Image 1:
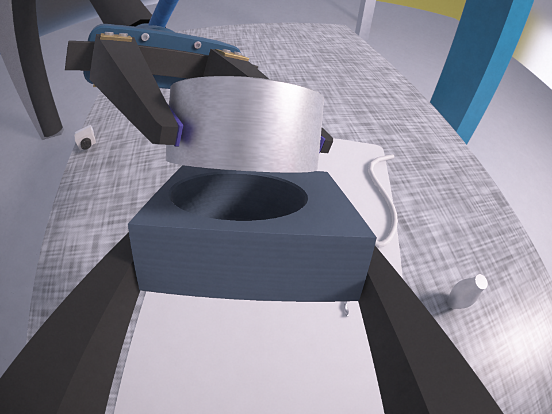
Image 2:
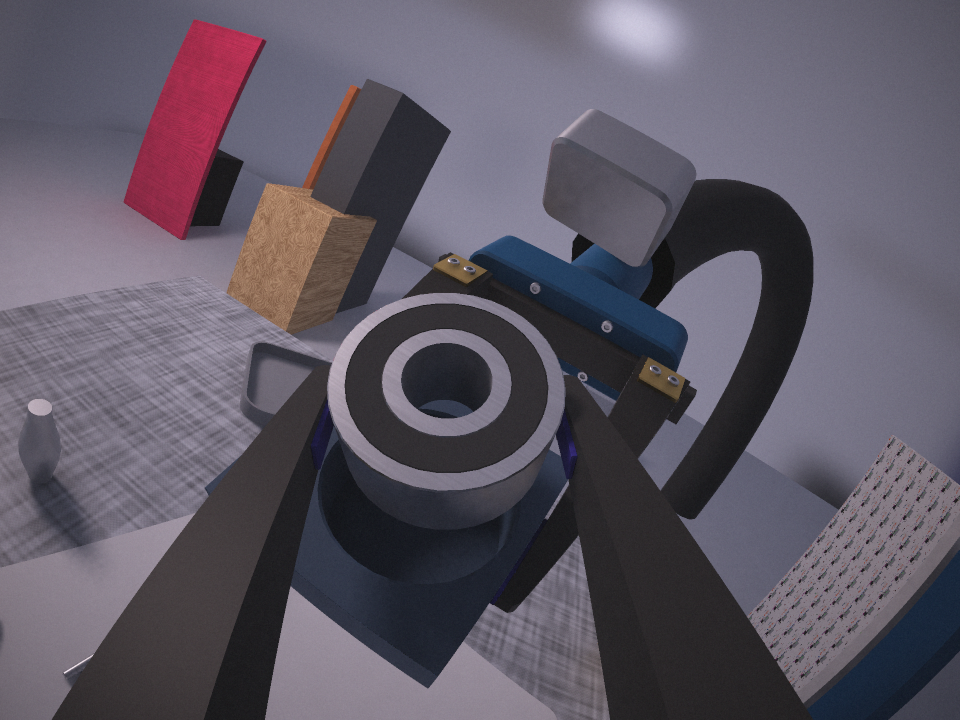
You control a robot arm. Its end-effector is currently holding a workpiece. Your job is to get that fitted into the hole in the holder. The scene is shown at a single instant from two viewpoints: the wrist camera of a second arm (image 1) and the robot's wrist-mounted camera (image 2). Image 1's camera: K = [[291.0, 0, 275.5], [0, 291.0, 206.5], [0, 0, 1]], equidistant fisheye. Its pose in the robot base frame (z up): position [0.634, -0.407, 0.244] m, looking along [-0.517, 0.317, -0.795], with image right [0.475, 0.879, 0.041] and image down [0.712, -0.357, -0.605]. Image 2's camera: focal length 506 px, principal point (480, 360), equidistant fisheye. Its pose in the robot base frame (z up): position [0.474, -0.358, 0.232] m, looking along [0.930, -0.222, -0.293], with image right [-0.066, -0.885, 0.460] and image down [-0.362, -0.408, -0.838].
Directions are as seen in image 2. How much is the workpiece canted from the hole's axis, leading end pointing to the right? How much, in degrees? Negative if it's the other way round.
5
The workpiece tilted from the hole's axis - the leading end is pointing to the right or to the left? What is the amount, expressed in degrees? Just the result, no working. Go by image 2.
Right, 5°
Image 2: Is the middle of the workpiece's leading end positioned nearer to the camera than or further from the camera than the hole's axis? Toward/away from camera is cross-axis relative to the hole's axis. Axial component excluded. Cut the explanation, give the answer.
Further
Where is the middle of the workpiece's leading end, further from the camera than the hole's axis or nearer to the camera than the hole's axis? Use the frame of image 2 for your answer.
Further
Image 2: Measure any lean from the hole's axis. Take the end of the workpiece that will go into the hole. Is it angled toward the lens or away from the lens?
Away from the lens
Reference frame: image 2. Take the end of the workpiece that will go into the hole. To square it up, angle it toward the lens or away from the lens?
Toward the lens
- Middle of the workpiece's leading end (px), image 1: (241, 162)
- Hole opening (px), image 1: (238, 190)
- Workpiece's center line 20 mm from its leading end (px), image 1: (246, 97)
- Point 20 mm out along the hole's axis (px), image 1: (241, 133)
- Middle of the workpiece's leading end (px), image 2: (444, 432)
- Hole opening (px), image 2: (420, 489)
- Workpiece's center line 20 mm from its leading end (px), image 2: (446, 383)
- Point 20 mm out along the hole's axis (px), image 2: (428, 441)
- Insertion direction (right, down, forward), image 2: [-0.18, 0.69, 0.71]
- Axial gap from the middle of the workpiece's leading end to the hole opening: 12.5 mm
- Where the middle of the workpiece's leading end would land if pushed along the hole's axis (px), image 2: (438, 461)
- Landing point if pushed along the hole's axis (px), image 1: (240, 200)
